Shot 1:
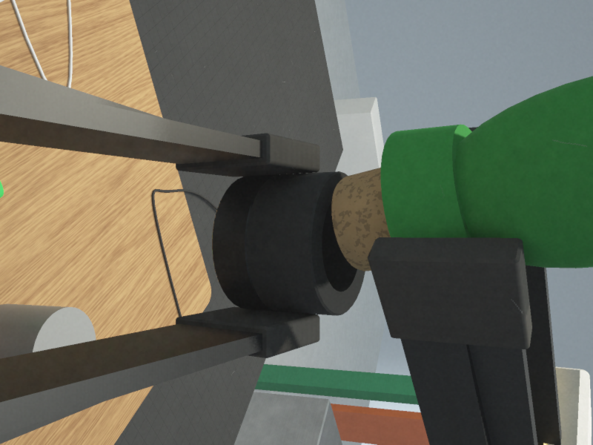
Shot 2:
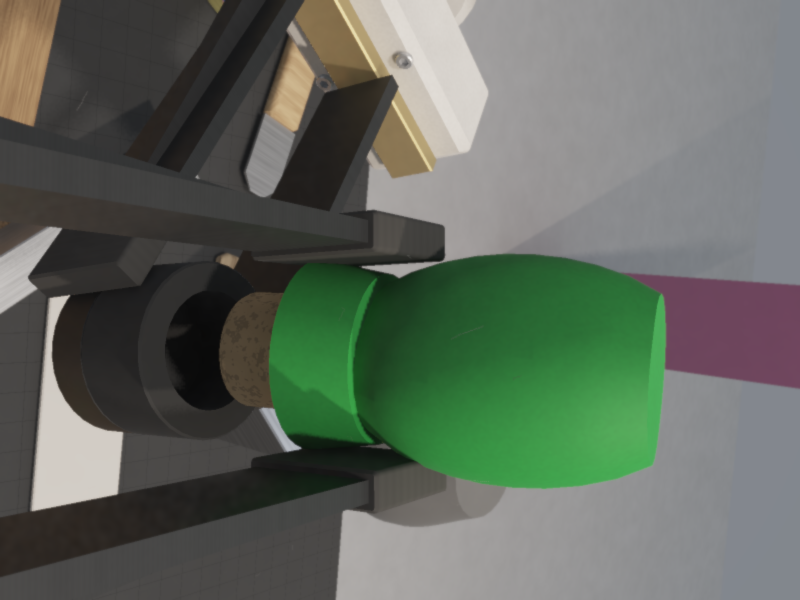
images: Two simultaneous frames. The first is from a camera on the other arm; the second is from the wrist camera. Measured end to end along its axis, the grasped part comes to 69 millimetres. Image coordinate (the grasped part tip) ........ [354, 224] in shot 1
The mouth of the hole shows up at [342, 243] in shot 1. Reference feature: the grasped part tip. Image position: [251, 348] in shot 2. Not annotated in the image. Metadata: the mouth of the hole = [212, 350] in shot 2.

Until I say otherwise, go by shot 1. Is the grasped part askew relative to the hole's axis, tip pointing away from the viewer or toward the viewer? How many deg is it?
Away, 4 deg

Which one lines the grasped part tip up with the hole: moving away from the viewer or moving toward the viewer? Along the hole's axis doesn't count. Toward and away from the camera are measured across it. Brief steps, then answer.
Shot 1: tip at [354, 224], hole at [342, 243]
Shot 2: tip at [251, 348], hole at [212, 350]
Let g be the gap along the axis, d the offset away from shot 1's camera, and s the offset downward in shot 1
s ≈ -4.1 mm
In shot 1 it looks 2.5 mm out along the axis: 0.92 g + 0.4 d + 0.01 s = 2.5
In shot 2 it looks -0.3 mm across the axis (down is positive): 0.8 d - 0.6 s = -0.3
Solving: g = 4.3 mm, d = -3.4 mm
Answer: Away

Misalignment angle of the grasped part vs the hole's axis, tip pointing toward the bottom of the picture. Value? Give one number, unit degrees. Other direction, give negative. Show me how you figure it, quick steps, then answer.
Tip at [354, 224]
30 mm back along its center line: [498, 194]
If it were straight, that would be at [503, 223]
The difference has a component of 29.1 px toward the top of the picture
At about 5.38 px/mm, that's 29.1 / 5.38 = 5.4 mm
Its back end leans asin(5.4 / 30) = 10° that way, so its tip points toward the bottom of the picture
Answer: 10
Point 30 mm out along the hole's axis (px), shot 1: [483, 244]
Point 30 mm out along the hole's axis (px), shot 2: [348, 351]
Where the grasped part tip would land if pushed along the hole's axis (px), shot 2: [234, 348]
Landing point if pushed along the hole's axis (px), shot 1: [336, 224]

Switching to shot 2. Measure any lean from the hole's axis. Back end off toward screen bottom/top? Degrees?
Toward screen bottom, 3°

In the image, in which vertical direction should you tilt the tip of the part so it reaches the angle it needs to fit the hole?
Down

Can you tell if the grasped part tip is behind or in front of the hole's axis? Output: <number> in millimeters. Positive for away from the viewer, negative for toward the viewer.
5.4
